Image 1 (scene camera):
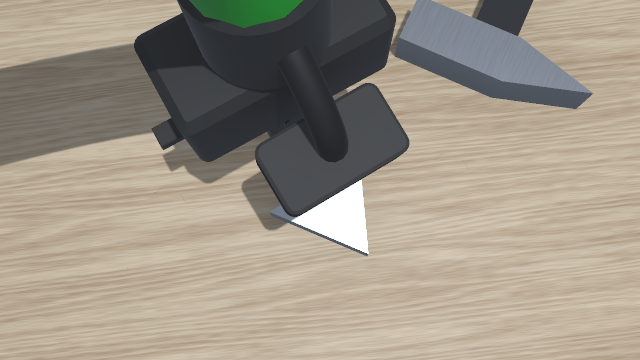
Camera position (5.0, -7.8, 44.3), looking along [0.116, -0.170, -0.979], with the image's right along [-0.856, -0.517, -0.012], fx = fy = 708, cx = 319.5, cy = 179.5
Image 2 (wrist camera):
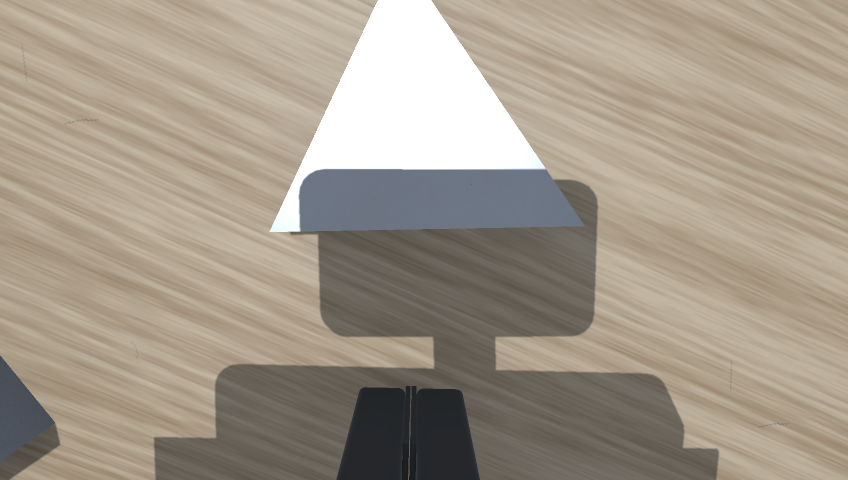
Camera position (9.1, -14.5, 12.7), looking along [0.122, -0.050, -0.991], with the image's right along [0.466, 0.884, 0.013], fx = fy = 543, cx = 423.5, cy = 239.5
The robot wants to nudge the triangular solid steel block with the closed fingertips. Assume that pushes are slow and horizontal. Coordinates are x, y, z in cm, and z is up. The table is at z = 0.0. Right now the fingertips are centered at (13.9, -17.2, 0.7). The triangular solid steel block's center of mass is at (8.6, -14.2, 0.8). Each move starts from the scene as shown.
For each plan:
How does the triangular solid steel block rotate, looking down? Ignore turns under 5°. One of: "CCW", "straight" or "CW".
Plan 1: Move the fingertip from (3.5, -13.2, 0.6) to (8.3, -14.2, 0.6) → CW
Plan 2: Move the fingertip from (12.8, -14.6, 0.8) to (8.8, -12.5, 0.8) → CCW
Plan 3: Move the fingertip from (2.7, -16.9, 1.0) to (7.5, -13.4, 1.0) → CW
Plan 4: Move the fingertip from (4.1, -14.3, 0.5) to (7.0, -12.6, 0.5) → CW
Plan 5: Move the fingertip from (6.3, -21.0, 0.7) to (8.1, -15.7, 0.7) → CCW
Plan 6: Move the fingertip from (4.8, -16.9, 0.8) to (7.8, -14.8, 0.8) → straight
